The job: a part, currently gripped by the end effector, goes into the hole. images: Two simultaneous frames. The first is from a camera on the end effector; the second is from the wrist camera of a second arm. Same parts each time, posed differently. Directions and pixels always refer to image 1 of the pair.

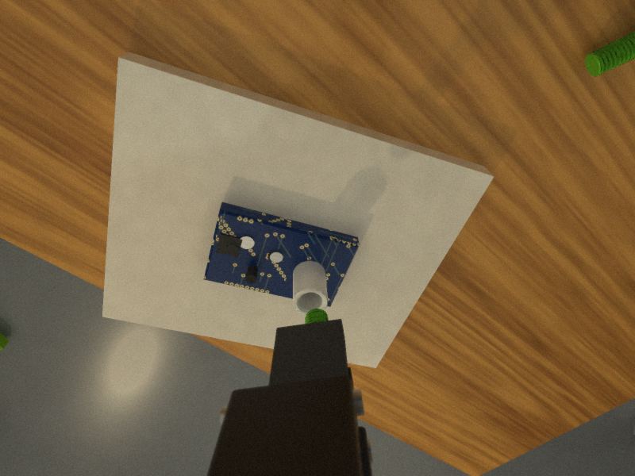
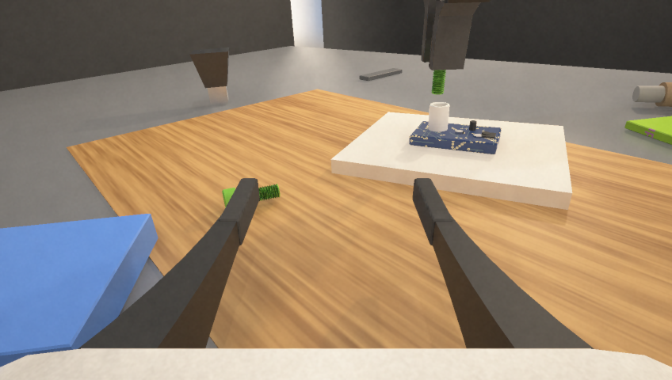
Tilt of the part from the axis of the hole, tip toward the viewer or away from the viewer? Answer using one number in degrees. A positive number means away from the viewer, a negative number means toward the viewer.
4
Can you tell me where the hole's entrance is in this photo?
[310, 302]

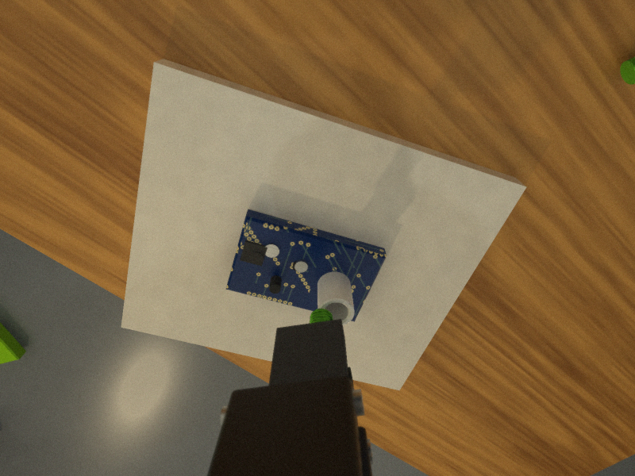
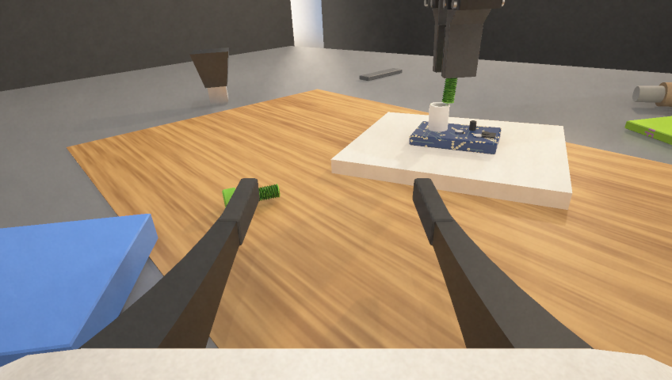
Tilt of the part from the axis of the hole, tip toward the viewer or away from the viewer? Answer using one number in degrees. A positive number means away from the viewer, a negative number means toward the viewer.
0
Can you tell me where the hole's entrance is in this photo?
[336, 313]

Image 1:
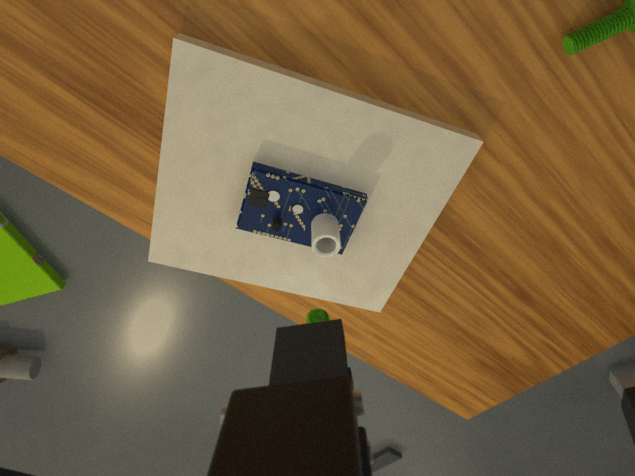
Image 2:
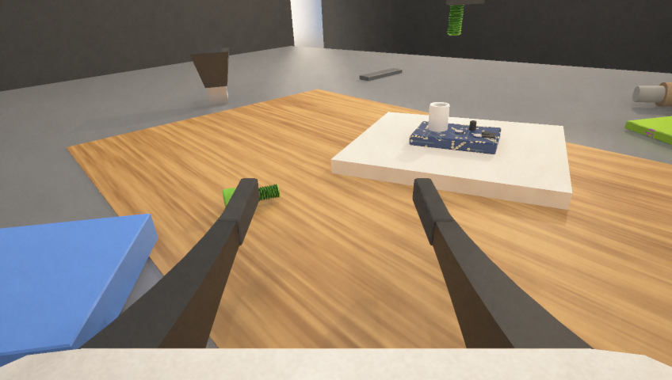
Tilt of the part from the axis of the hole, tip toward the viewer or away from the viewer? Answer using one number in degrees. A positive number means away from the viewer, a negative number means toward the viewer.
7
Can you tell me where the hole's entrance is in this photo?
[326, 246]

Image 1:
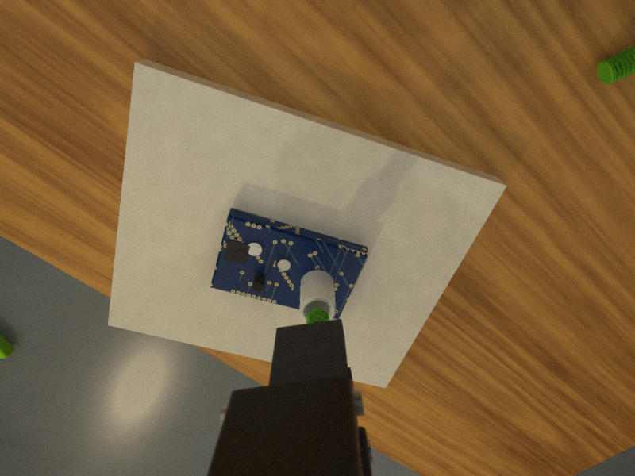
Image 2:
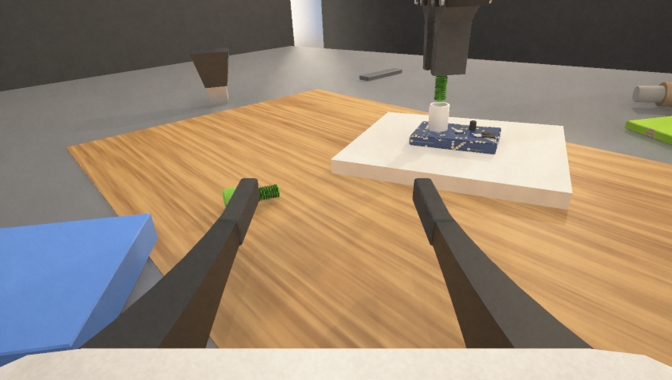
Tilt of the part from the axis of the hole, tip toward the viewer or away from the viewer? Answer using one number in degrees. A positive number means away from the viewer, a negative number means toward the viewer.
0
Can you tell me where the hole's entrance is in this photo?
[317, 311]
